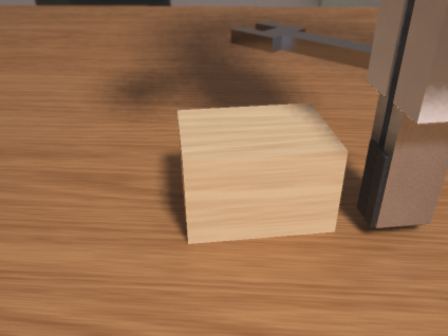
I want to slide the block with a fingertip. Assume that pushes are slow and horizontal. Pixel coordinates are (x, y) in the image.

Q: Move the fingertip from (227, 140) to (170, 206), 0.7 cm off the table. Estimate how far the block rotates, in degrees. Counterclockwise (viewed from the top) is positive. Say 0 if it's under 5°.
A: 45
